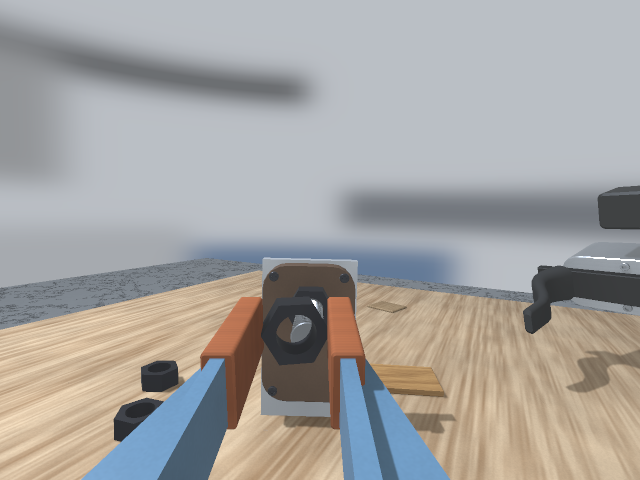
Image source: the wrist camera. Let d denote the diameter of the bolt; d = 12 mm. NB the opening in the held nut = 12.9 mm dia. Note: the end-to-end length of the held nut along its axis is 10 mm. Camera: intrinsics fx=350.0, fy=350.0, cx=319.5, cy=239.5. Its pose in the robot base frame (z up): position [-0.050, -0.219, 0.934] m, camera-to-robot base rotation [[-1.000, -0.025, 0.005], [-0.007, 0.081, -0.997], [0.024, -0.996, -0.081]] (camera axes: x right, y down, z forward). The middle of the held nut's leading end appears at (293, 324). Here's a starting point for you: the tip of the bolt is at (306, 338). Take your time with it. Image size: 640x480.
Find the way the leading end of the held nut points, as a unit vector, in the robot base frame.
[0.19, -0.98, 0.00]

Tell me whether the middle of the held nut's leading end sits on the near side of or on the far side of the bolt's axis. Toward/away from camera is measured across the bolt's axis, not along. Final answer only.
Near side

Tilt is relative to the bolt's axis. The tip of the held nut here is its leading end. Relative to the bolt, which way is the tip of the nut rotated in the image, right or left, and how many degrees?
Left, 11 degrees

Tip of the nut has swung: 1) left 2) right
1

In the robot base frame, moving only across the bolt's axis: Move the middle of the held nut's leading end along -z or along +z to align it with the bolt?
-z

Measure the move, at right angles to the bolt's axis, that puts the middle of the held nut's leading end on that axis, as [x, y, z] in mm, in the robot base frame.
[-4.6, 0.0, -6.2]
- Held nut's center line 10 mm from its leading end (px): (296, 334)
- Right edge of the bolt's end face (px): (322, 341)
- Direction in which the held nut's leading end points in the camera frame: [-0.18, -0.09, 0.98]
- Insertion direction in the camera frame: [0.01, -0.08, 1.00]
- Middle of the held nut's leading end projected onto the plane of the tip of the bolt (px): (294, 321)
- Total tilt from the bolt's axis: 11 degrees
